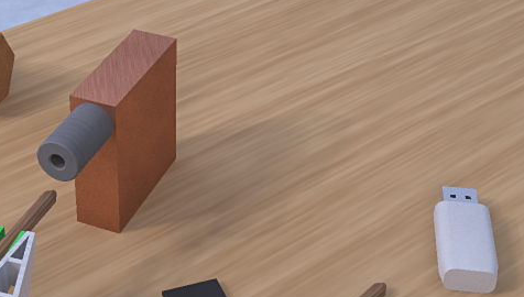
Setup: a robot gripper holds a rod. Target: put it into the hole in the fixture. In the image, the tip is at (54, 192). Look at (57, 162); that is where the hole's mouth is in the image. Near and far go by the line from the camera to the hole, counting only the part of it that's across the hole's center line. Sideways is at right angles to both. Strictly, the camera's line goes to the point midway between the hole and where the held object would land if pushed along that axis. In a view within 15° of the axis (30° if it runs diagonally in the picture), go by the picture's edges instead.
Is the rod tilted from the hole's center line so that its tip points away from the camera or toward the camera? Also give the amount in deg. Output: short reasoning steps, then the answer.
Tip at (54, 192)
30 mm back along its center line: (3, 249)
If it were straight, that would be at (3, 249)
The difference has a component of 0.0 px toward the camera
At about 2.14 px/mm, that's 0.0 / 2.14 = 0.0 mm
Its back end leans asin(0.0 / 30) = 0° that way
So: 0 deg
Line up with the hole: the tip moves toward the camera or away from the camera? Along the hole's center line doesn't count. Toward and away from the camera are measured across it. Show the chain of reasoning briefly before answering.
Tip at (54, 192), hole at (57, 162)
Gap along the axis ≈ 1.9 mm
Pushed straight in, it lands at (57, 188)
Its miss has a component of 19.9 px away from the camera
Scale that way ≈ 2.18 px/mm
Offset = 19.9 / 2.18 = 9.1 mm
So: toward
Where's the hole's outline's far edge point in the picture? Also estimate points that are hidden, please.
(53, 166)
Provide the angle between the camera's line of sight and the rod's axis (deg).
48
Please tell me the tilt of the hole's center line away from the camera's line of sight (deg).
47
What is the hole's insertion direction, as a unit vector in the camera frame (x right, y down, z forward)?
[0.41, -0.49, 0.77]
